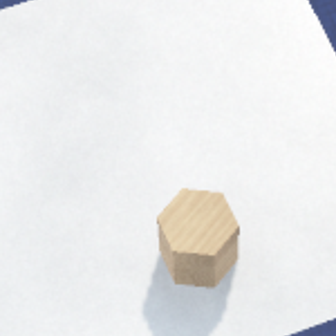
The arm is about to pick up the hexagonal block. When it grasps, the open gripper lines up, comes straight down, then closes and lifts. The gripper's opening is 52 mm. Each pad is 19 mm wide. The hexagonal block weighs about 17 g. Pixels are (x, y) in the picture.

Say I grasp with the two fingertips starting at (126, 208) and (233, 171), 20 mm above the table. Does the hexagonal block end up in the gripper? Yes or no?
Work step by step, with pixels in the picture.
Way in: clear.
The fingers overlap it by 12 mm from their tips.
They only catch its edge, so the first finger pushes it aside.
Answer: No
